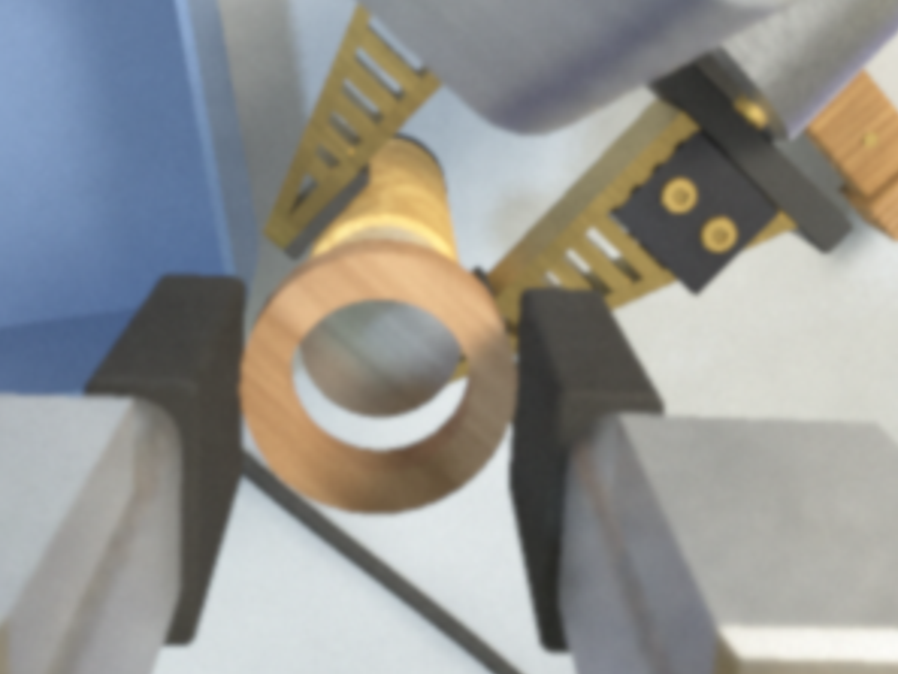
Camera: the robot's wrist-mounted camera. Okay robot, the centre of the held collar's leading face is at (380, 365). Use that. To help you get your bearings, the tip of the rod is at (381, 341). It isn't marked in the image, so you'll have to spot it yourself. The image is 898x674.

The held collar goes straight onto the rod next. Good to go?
Yes. It's lined up and straight, so guide it straight on.

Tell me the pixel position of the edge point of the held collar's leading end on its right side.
(510, 370)

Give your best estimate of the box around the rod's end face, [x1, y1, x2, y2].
[299, 263, 461, 418]

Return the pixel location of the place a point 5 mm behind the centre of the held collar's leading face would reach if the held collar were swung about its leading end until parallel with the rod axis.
(379, 380)

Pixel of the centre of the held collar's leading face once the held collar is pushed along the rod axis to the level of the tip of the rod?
(381, 341)

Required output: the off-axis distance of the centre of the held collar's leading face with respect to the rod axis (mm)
0 mm
